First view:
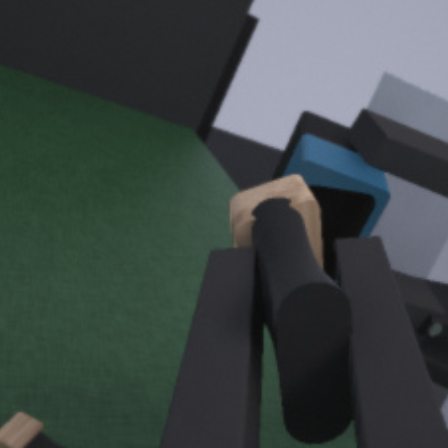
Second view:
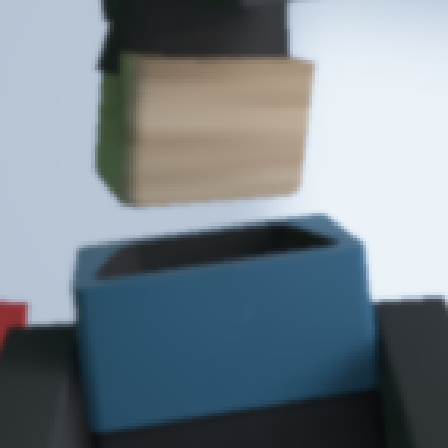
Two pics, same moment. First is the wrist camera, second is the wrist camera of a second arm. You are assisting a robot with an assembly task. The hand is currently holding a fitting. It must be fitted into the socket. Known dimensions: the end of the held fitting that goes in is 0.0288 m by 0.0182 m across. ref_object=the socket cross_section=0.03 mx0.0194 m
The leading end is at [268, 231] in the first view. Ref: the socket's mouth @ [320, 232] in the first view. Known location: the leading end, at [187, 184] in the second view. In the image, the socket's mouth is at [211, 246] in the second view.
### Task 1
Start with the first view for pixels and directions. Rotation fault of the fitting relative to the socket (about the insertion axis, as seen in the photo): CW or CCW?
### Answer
CCW

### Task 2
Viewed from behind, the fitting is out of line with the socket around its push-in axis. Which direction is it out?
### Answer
Counterclockwise

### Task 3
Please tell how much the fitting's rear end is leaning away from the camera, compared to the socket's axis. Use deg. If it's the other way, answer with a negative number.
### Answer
-8

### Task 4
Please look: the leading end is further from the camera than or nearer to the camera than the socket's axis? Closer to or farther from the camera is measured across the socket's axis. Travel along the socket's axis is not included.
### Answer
Nearer

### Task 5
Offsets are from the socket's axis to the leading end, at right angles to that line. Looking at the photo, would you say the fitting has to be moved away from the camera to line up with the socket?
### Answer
Yes

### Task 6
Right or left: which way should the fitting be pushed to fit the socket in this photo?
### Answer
It should be pushed to the right.

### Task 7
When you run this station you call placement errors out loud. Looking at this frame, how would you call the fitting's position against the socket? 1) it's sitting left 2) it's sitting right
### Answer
1
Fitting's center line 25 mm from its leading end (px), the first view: [286, 280]
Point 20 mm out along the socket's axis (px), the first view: [322, 279]
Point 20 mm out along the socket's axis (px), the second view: [192, 89]
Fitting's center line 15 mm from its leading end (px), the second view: [197, 78]
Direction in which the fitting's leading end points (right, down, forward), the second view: [-0.10, 0.98, 0.20]
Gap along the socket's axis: 6.3 mm
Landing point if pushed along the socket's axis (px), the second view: [192, 228]
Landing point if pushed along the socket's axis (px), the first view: [270, 218]

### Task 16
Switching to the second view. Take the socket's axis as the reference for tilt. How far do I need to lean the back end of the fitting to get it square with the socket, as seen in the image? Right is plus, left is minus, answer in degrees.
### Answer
-12°

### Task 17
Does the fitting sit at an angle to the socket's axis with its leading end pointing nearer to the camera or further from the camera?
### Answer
Further

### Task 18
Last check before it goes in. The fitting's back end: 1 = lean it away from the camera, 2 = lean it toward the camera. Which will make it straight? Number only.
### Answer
1
